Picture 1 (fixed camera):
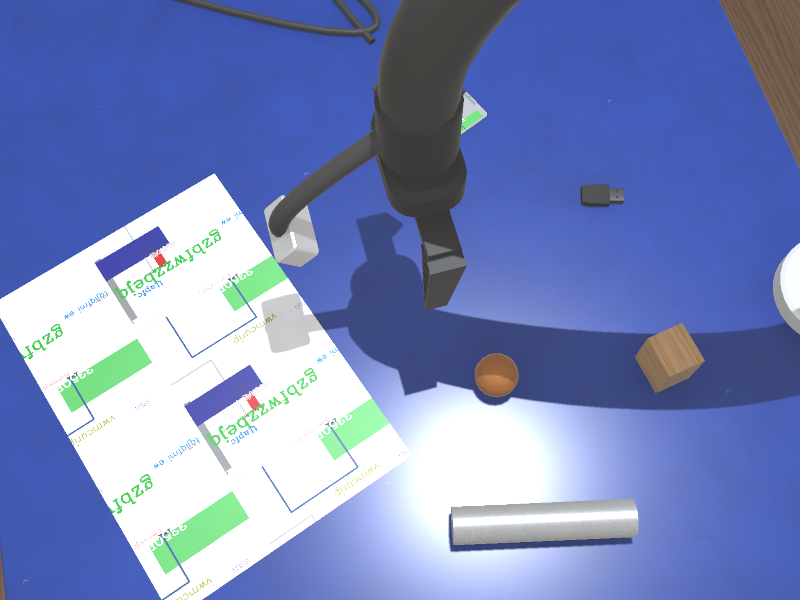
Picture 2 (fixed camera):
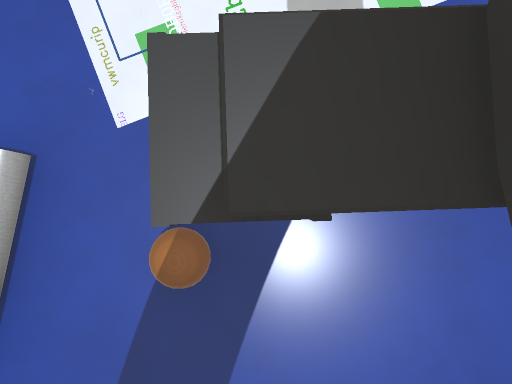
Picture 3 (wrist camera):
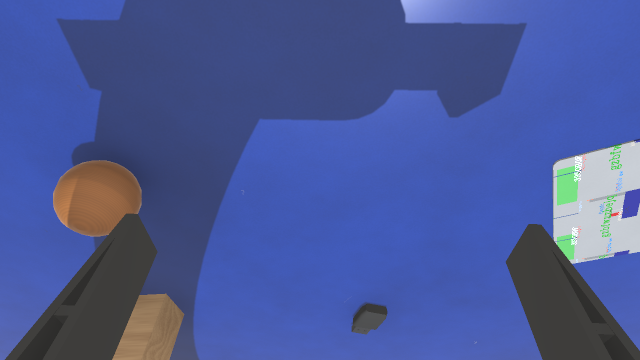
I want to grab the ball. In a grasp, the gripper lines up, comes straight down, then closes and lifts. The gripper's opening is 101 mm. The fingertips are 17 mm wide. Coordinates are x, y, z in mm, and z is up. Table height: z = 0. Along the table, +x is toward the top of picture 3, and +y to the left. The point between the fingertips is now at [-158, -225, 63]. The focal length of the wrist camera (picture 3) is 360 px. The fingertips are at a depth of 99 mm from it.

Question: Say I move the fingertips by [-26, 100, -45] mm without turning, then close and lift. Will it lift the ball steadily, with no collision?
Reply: Yes

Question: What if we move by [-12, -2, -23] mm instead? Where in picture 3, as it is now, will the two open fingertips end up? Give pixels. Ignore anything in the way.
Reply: [191, 203] and [484, 211]

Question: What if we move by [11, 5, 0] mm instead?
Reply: [114, 206] and [511, 216]
